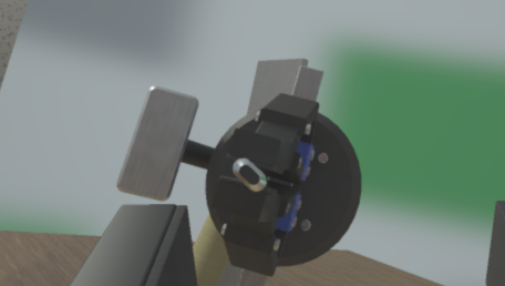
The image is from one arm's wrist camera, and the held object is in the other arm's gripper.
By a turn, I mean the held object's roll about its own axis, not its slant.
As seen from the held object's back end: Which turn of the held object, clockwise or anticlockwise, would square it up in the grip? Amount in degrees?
27° clockwise

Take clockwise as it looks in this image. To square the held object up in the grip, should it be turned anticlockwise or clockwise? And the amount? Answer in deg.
27° anticlockwise

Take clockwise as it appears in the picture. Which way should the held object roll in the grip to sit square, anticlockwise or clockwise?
anticlockwise
